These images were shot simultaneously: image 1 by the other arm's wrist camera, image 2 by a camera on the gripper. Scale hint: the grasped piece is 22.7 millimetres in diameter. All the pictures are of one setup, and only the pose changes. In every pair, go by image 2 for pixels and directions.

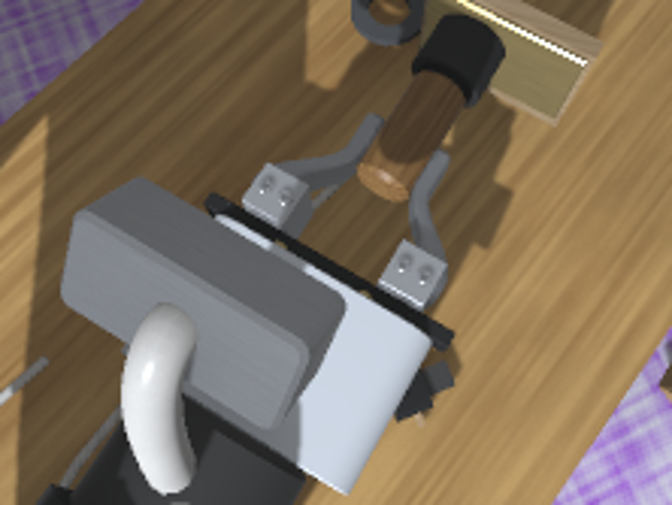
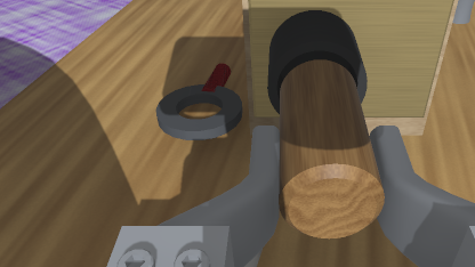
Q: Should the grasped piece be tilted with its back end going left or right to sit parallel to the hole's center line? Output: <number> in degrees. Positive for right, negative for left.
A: 0

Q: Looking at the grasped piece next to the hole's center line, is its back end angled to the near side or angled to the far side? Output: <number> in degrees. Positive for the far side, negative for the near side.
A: 0

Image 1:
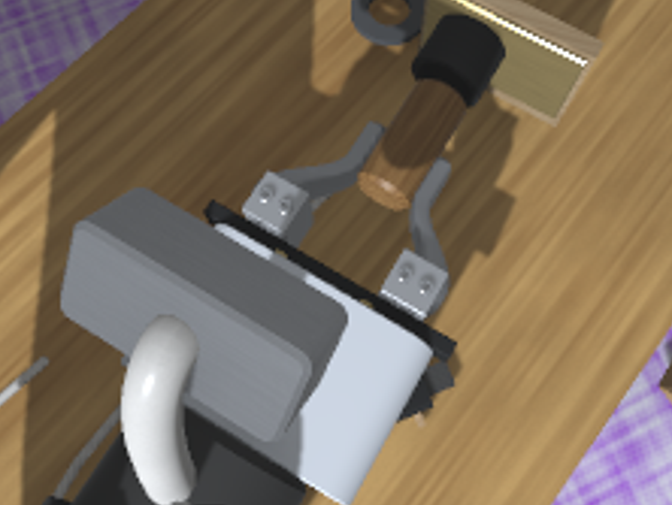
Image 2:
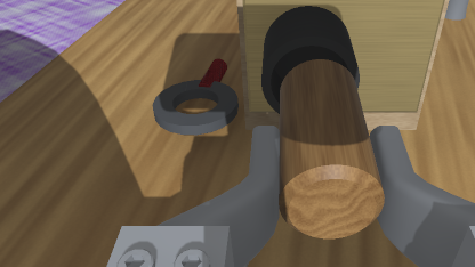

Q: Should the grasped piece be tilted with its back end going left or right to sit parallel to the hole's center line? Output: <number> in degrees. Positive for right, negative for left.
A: 0

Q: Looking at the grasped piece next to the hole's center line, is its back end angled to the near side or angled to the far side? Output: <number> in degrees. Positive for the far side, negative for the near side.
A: 0

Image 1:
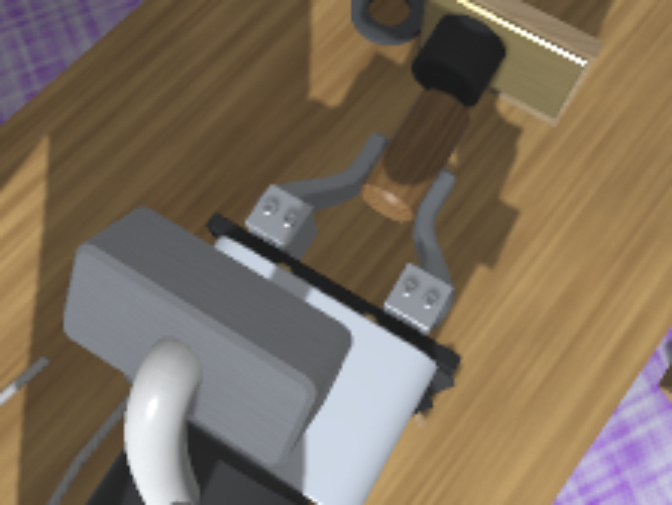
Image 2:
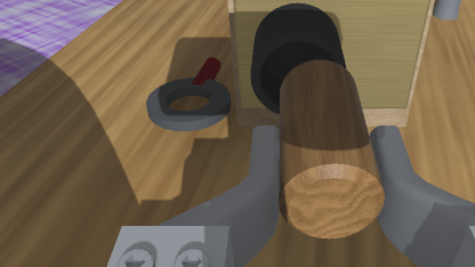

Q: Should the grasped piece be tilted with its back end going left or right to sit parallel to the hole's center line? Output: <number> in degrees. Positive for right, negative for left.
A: 0

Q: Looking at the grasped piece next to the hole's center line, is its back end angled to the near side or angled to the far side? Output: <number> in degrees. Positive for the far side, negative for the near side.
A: 0

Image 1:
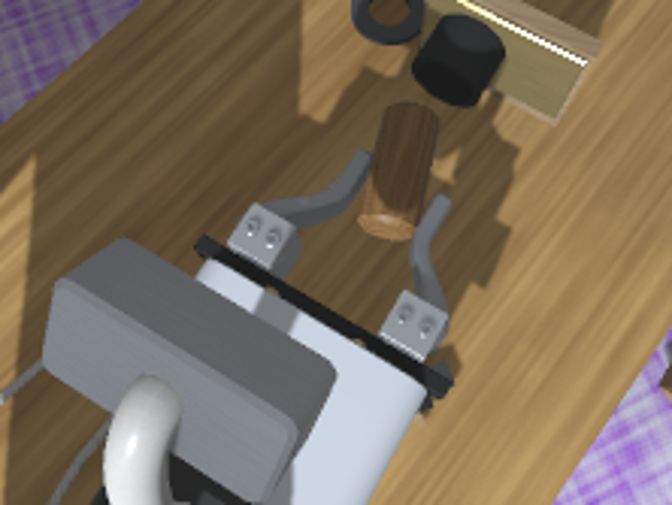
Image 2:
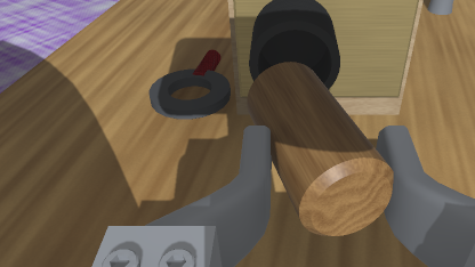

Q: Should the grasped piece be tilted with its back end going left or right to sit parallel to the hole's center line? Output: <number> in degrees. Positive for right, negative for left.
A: -18

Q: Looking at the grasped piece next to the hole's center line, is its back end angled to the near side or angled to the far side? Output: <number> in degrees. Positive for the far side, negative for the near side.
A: 0
